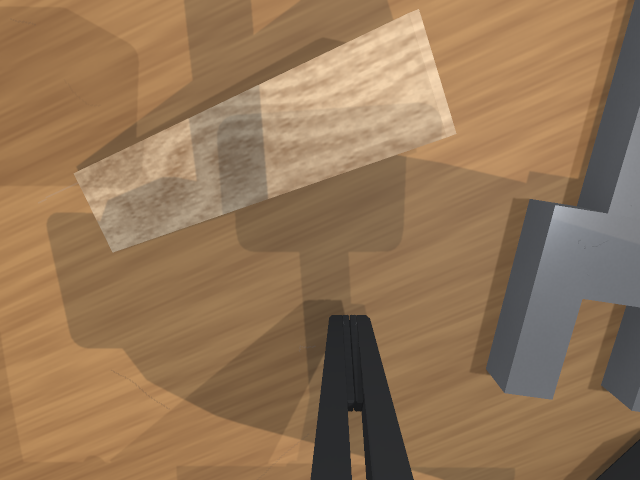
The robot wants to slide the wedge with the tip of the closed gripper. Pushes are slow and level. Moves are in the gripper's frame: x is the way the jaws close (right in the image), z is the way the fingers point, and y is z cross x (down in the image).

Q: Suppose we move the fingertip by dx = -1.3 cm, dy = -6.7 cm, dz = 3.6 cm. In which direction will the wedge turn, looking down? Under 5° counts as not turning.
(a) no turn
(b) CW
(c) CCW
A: c

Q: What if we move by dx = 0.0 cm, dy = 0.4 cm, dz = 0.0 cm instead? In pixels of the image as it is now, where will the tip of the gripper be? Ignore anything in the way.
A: (347, 329)
